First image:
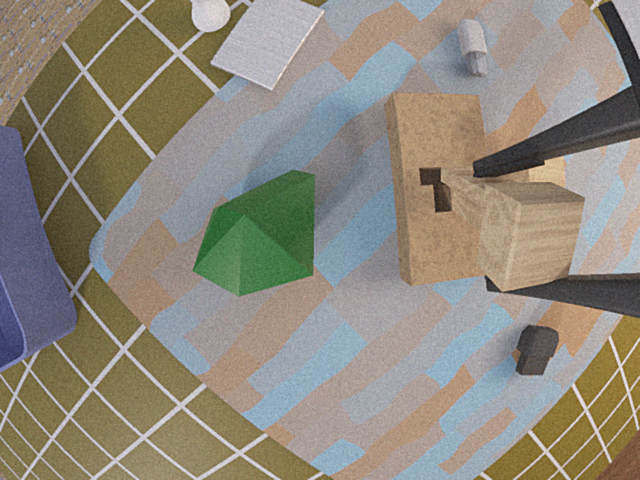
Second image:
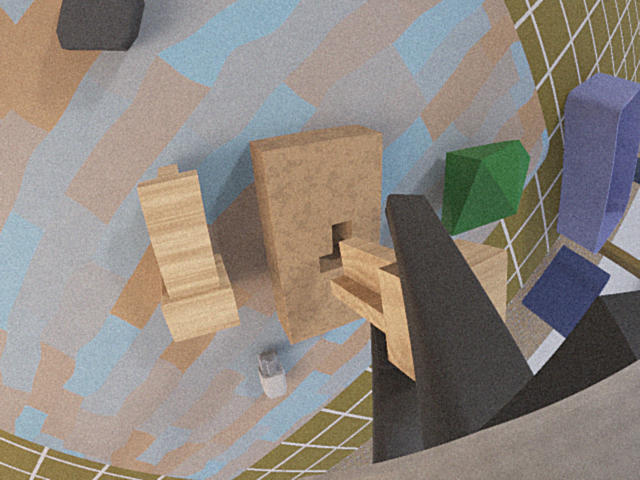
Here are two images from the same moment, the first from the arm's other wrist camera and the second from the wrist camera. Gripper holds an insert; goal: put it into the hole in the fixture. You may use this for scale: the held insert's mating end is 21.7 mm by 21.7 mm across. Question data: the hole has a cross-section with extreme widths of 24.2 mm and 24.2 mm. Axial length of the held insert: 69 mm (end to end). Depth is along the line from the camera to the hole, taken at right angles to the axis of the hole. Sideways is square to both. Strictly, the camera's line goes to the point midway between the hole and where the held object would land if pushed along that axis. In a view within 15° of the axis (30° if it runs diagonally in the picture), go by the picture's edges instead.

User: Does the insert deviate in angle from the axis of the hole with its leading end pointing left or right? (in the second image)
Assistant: Left
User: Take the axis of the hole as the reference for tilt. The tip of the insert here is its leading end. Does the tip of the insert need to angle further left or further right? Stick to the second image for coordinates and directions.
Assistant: Further right
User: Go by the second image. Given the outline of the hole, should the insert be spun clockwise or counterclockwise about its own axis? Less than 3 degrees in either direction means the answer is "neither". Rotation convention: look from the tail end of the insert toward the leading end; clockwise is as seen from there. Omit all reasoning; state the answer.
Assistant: neither
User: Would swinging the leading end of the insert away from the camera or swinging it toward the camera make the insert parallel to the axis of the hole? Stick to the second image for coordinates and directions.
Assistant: Toward
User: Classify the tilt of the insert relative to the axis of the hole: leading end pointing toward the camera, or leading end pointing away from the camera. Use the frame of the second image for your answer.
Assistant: Away
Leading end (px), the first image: (460, 187)
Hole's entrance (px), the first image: (442, 189)
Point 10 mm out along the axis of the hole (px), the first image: (449, 188)
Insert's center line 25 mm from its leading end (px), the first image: (485, 203)
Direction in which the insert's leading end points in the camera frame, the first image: [-0.05, -0.40, 0.92]
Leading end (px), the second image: (351, 263)
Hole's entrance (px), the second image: (342, 245)
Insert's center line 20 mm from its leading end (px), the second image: (376, 275)
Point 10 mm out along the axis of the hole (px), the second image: (353, 255)
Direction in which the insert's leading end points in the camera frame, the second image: [-0.38, -0.16, 0.91]
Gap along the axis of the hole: 15 mm
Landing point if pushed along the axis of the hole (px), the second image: (335, 247)
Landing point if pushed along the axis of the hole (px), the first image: (448, 189)
